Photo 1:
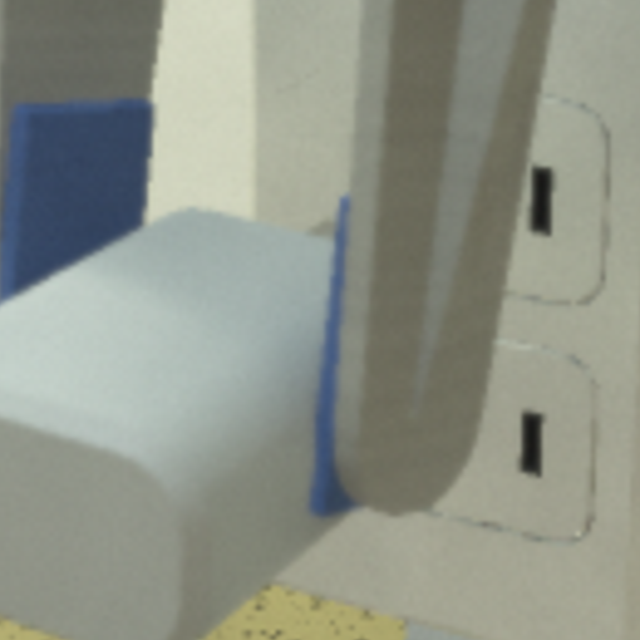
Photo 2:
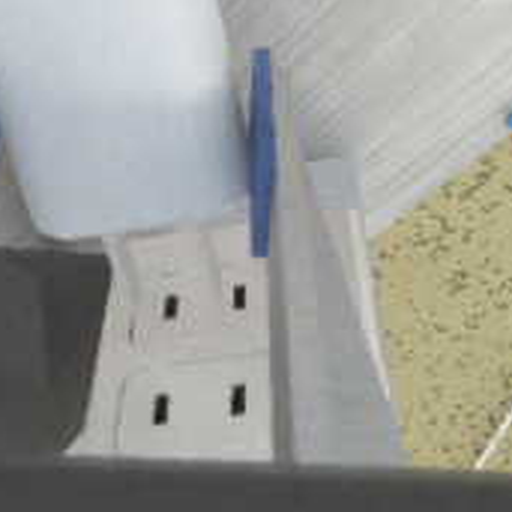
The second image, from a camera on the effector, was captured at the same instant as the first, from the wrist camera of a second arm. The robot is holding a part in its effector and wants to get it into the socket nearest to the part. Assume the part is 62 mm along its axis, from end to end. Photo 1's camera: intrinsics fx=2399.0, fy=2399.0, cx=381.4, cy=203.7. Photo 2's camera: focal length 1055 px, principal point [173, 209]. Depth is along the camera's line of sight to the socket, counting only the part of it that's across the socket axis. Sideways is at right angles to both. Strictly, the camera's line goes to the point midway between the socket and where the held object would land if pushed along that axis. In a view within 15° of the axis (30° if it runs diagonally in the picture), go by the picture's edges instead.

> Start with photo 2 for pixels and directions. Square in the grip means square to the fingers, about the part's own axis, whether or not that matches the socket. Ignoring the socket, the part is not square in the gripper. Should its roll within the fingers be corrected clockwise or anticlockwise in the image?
Anticlockwise

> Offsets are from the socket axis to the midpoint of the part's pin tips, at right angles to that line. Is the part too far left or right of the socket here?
right

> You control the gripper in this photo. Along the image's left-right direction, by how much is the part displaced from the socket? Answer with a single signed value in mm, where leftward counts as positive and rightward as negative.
-0.8 mm

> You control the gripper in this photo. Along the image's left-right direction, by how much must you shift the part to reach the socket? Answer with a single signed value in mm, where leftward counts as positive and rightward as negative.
+0.8 mm

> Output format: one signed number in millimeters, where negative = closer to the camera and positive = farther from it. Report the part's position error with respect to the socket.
1.9

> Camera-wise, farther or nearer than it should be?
Farther

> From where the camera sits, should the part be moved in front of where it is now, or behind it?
in front

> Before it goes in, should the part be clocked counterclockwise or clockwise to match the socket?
counterclockwise

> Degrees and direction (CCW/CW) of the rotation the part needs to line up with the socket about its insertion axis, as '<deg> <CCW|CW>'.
3.4 CCW

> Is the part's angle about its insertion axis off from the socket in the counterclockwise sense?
No.
